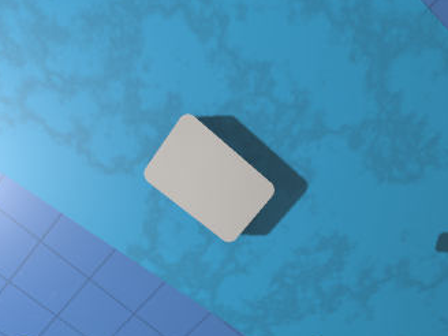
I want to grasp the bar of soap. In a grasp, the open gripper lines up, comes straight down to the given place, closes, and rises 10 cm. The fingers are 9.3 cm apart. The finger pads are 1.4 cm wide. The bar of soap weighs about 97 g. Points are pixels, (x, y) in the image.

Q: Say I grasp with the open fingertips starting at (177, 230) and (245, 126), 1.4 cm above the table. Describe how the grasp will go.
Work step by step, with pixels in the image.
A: Way in: clear.
The fingers overlap it by 1.1 cm from their tips.
Width at the pads: 5.6 cm
Once gripped, the pads press on it about 5° from head-on.
Weight: about 97 g
Center of mass: (209, 180), 0.1 cm horizontally from the middle of where it's gripped
The pads can hold that.
Answer: It's held firmly, and lifts cleanly.
